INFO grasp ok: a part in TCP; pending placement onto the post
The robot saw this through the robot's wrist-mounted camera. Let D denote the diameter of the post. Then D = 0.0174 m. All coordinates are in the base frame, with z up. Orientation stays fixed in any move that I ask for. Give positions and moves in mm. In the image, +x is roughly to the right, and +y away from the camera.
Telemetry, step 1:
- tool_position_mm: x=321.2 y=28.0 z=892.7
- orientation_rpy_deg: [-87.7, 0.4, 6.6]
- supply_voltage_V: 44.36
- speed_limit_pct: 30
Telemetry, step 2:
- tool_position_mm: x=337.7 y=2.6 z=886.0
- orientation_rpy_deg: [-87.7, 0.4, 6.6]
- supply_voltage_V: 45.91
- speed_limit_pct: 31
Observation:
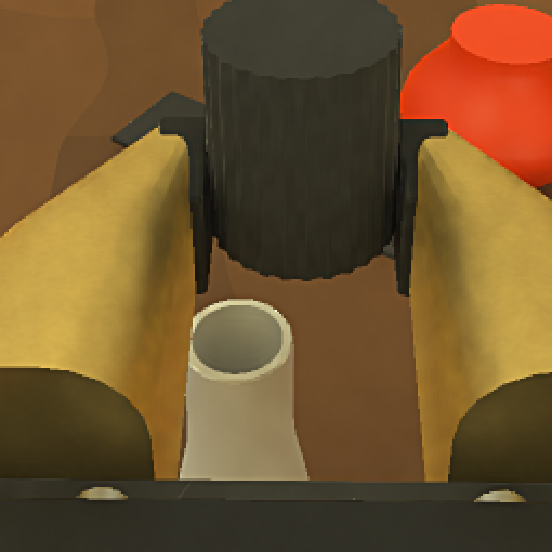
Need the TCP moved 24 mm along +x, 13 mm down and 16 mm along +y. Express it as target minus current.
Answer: x=24.0 y=16.0 z=-13.0
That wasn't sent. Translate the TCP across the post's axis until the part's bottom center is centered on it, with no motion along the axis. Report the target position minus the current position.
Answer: x=-11.8 y=11.7 z=0.0
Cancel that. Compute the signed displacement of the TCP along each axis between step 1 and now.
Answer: x=16.5 y=-25.4 z=-6.7
